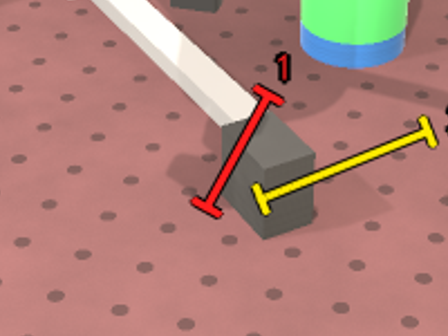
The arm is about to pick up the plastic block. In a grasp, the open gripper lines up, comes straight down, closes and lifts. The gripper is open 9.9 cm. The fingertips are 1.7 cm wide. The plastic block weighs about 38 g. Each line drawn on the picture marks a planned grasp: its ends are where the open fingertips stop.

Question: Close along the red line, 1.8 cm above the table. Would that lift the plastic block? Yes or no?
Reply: No
